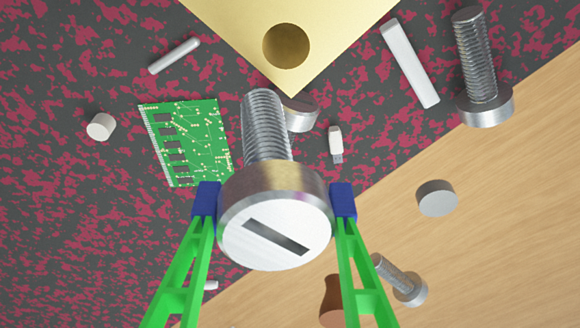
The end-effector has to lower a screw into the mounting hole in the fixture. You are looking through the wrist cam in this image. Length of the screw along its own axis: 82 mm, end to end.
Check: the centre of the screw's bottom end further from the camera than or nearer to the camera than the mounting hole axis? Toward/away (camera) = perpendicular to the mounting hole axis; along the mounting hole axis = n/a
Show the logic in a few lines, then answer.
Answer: Tip at [261, 105], mounting hole at [286, 47]
Gap along the axis ≈ 5.0 mm
Pushed straight in, it lands at [261, 100]
Its miss has a component of 55.5 px further from the camera
Scale that way ≈ 1.98 px/mm
Offset = 55.5 / 1.98 = 28.0 mm
=> Further

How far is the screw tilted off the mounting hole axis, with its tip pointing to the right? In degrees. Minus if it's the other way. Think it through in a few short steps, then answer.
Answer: Tip at [261, 105]
50 mm back along its center line: [269, 172]
If it were straight, that would be at [251, 173]
The difference has a component of 17.9 px to the right
At about 2.66 px/mm, that's 17.9 / 2.66 = 6.7 mm
Its back end leans asin(6.7 / 50) = 8° that way, so its tip points to the left
=> -8

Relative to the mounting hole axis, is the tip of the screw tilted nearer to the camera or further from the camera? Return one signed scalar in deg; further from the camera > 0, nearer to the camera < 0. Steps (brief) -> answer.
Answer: If it were straight, the screw would be seen about 31° from end-on
It's seen about 30° from end-on
Its back end leans 31 - 30 = 1° nearer to the camera, so its tip points further from the camera
=> 1
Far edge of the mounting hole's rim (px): [283, 69]
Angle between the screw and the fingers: 7 degrees
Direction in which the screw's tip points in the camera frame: [-0.12, -0.64, 0.76]
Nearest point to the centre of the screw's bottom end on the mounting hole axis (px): [285, 51]
